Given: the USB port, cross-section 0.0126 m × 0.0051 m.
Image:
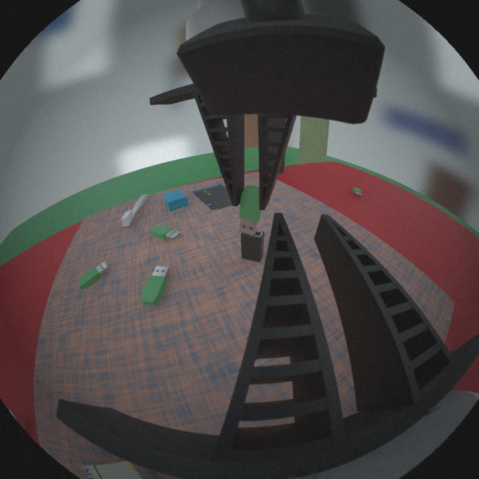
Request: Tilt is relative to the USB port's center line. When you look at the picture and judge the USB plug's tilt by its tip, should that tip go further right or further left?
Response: The tip should go further right.
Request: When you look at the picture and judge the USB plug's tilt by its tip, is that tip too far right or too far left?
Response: The tip is too far left.
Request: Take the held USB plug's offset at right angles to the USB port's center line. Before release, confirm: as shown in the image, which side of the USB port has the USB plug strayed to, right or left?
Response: Left
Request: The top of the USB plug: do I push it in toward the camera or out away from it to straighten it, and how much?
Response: In toward the camera, 3 degrees
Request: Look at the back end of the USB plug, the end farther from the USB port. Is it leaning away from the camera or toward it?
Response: Away
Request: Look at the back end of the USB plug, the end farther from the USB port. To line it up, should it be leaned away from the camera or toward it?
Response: Toward it
